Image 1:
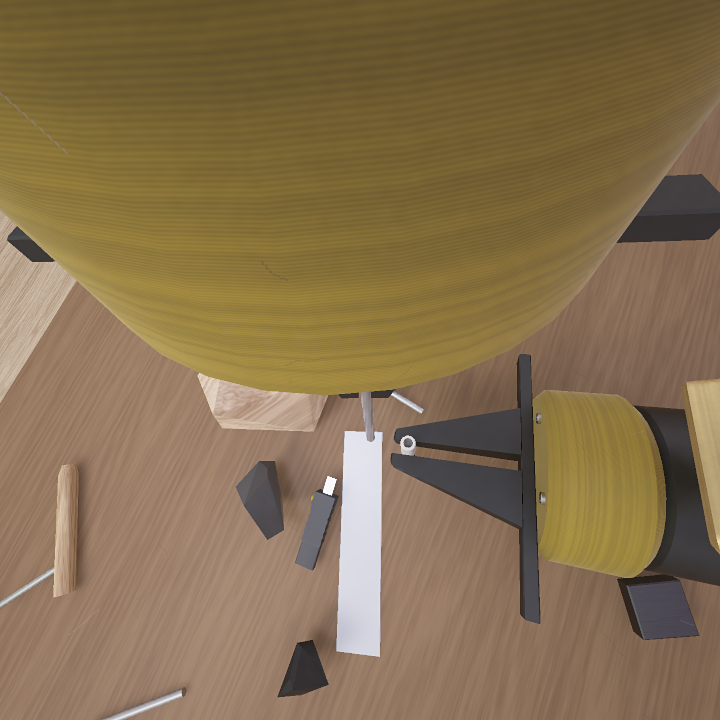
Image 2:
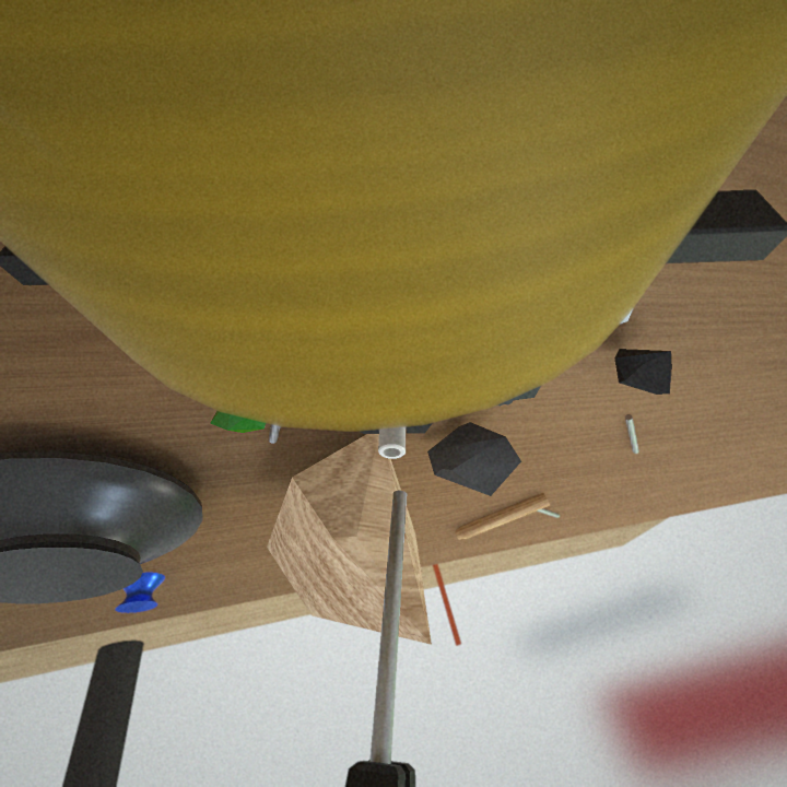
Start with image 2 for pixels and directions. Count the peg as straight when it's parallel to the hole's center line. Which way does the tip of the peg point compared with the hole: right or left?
Right

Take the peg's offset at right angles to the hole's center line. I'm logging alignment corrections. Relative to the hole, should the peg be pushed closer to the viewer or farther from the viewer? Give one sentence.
It should be pushed closer to the viewer.

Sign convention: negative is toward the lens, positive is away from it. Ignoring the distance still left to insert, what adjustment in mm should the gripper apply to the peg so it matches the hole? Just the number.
-18.5

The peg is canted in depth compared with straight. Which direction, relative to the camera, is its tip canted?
Away from the camera

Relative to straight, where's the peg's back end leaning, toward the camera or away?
It's leaning toward the camera.

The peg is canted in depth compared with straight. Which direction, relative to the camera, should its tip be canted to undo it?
Toward the camera

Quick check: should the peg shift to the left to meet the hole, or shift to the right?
It should shift to the left.
